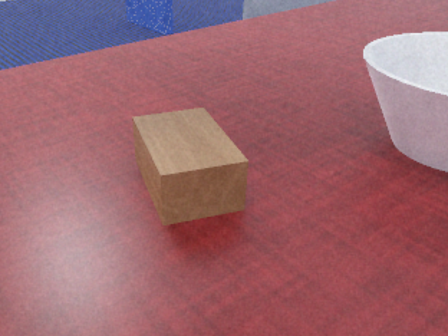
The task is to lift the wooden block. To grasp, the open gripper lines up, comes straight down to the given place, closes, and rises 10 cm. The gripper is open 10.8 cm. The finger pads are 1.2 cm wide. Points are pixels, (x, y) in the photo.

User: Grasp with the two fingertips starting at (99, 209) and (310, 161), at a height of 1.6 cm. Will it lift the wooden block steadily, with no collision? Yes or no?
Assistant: Yes
